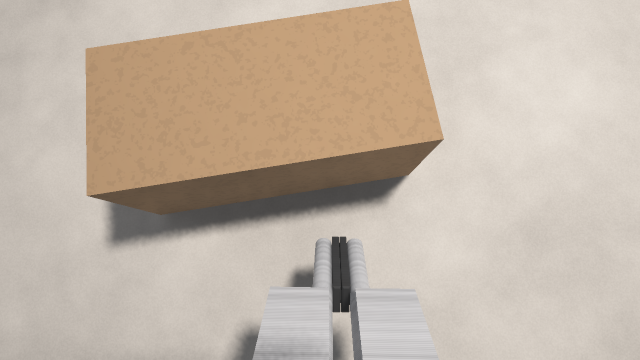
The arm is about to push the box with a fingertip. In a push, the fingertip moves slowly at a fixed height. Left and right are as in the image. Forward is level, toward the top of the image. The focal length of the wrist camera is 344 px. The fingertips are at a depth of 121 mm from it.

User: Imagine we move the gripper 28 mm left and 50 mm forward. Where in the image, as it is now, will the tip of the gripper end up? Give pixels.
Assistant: (264, 115)

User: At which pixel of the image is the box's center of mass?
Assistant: (269, 120)

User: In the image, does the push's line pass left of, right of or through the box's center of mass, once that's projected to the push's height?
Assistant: Through it

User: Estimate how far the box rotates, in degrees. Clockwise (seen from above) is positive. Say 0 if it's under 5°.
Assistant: 0
